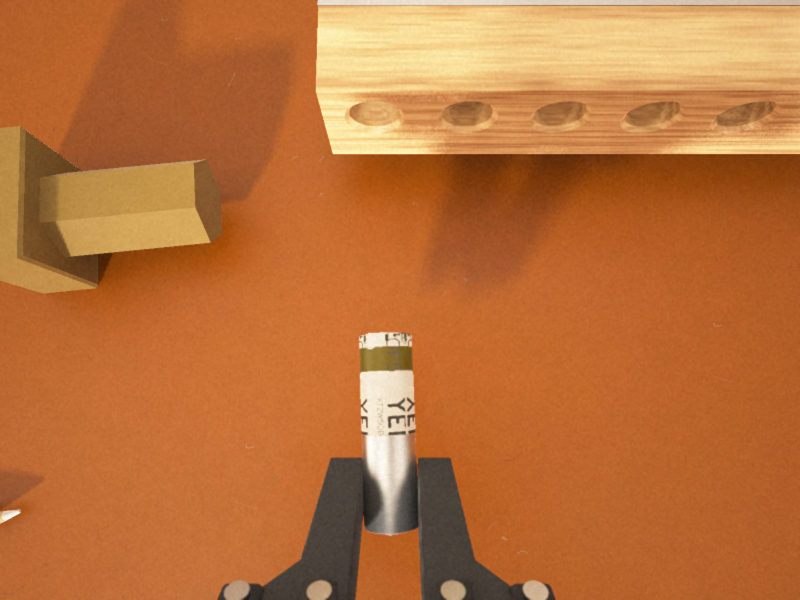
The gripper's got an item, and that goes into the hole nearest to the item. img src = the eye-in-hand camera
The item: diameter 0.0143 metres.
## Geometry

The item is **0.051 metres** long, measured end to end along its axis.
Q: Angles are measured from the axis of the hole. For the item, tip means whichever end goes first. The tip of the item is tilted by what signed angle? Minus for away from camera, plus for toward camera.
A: +2°
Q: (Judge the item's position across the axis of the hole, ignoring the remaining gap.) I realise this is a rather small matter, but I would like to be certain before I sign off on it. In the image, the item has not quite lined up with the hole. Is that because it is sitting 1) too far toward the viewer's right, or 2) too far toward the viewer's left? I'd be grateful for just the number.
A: 1
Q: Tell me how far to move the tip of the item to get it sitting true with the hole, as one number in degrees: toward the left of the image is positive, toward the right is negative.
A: -2°
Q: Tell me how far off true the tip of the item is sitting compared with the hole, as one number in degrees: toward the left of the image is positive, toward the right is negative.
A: 2°
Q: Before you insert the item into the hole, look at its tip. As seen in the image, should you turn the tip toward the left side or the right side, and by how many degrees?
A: The right side, 2 degrees
